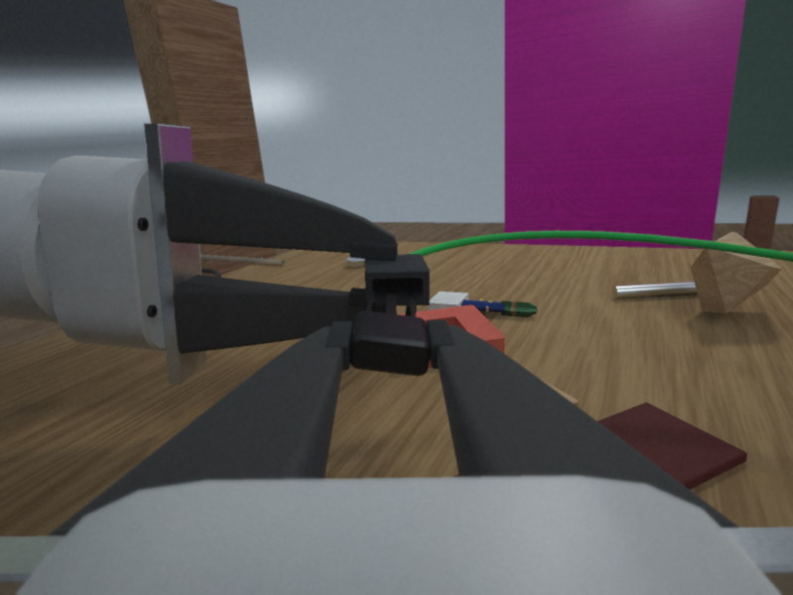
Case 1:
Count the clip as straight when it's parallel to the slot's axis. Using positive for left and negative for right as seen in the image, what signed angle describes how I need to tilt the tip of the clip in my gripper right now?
3°
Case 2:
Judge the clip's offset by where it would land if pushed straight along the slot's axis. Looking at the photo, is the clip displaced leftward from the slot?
Yes
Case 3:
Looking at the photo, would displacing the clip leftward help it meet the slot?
No
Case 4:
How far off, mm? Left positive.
4 mm
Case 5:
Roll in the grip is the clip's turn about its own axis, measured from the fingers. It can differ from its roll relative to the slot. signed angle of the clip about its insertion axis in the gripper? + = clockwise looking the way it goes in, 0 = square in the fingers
+8°
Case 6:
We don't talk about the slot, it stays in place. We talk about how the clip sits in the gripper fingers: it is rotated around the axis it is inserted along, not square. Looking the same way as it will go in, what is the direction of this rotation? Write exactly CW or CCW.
CW
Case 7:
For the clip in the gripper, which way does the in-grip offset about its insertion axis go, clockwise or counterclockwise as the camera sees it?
clockwise
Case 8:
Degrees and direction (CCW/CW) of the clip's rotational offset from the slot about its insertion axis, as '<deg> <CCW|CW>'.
8 CW
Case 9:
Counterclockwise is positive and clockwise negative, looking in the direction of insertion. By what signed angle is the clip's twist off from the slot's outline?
-8°
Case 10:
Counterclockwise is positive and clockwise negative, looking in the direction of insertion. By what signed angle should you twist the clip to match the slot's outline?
+8°
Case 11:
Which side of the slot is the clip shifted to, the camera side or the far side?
The far side, 3 mm.
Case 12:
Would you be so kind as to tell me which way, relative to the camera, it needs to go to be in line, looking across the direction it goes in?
Toward the camera
